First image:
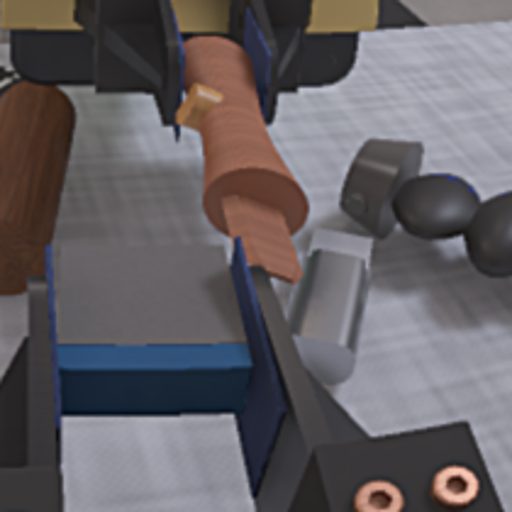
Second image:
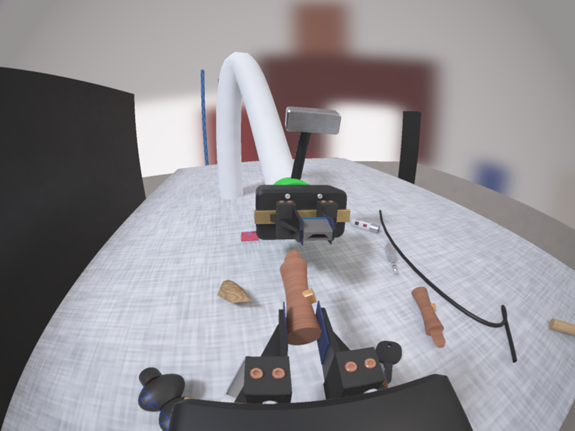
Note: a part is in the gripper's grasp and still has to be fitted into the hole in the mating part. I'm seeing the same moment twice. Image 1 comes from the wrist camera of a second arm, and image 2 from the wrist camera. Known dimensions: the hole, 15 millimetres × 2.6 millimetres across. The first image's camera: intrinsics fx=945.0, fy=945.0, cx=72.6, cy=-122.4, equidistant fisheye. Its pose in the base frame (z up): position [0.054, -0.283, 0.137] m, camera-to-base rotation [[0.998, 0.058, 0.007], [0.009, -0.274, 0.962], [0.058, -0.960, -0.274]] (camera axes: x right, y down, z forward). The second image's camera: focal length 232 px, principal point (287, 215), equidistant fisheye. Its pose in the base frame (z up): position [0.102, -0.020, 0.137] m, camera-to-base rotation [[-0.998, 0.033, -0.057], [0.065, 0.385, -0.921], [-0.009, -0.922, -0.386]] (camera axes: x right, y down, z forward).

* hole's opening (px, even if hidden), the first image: (141, 267)
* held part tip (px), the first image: (278, 276)
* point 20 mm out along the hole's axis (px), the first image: (134, 193)
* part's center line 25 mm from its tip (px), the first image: (252, 192)
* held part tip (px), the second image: (291, 251)
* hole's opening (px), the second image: (318, 236)
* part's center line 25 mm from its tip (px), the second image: (294, 271)
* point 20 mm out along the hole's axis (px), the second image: (323, 250)
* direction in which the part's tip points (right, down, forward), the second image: [-0.07, -0.43, 0.90]
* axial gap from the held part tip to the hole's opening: 8.0 mm
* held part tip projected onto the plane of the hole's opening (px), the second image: (290, 245)
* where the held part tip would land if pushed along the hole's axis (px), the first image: (287, 308)
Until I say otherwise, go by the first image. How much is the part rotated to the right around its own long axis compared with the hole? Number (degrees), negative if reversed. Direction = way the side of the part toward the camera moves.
25
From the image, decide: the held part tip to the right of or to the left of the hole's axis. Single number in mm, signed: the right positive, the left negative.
19.3
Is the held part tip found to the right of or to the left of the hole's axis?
right
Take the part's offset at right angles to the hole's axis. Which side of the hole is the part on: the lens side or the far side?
the far side
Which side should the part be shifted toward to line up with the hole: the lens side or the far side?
the lens side
